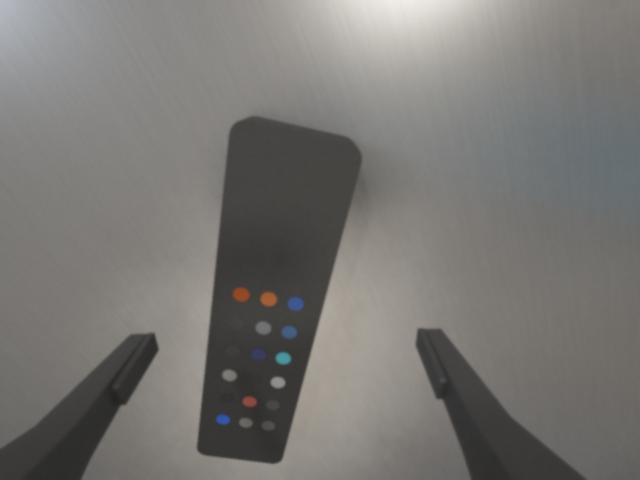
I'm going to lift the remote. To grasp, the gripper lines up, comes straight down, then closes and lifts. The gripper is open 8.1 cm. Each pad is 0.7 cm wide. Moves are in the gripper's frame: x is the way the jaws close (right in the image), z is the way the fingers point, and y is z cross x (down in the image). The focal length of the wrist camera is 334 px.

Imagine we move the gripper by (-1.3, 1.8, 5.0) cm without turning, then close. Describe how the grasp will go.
It's held firmly, and lifts cleanly.

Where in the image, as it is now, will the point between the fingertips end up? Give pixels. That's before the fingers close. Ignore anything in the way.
(269, 296)

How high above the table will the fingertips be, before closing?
0.9 cm
